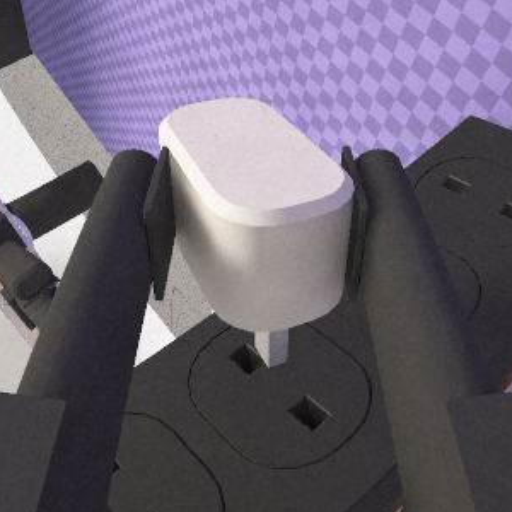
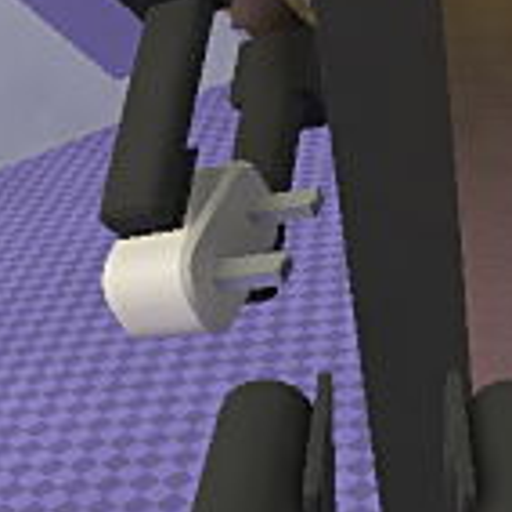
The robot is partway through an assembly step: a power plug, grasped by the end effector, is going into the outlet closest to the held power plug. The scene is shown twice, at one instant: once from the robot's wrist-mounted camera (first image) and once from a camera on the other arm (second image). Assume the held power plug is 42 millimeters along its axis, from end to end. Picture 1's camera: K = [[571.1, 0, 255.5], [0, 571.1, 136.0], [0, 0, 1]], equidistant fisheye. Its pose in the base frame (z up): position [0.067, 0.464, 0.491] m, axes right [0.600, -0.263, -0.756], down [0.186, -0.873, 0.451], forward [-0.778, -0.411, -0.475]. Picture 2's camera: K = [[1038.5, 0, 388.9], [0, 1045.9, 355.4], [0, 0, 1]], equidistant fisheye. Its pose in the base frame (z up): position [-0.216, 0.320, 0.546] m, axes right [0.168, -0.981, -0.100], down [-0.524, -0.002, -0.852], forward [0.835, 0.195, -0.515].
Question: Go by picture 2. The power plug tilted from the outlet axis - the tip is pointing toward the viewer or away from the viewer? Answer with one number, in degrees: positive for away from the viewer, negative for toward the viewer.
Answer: -6
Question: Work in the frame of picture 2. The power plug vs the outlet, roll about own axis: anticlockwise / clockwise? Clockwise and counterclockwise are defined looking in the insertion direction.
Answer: Clockwise
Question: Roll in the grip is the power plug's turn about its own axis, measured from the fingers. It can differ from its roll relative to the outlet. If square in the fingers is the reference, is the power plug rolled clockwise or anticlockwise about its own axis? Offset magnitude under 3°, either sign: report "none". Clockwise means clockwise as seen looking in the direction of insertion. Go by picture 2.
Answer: Anticlockwise
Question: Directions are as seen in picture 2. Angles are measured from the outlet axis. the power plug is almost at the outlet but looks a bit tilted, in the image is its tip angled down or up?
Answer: its tip is angled up.
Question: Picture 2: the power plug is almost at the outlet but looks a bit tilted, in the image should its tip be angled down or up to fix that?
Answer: its tip should be angled down.
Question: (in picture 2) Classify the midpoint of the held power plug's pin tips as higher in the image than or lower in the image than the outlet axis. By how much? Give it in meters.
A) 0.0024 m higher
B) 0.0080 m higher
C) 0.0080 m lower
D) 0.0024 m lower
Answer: D
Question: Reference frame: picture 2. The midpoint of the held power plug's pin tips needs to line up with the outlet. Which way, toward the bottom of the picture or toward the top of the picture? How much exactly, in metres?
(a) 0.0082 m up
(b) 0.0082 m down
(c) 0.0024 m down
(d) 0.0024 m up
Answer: d
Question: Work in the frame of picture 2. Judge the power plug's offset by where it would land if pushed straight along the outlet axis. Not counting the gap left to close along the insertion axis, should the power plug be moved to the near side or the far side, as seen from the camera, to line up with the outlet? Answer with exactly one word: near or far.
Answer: far
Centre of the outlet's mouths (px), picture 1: (277, 385)
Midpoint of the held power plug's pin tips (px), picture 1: (248, 320)
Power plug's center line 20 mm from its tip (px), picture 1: (248, 247)
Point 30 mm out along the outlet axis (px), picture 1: (257, 305)
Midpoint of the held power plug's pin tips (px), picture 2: (303, 233)
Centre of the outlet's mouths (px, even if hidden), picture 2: (399, 227)
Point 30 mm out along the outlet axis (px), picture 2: (274, 221)
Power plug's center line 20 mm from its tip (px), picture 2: (228, 244)
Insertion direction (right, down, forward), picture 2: [0.94, 0.09, -0.34]
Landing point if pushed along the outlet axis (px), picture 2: (391, 238)
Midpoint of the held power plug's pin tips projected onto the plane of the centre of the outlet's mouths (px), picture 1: (263, 372)
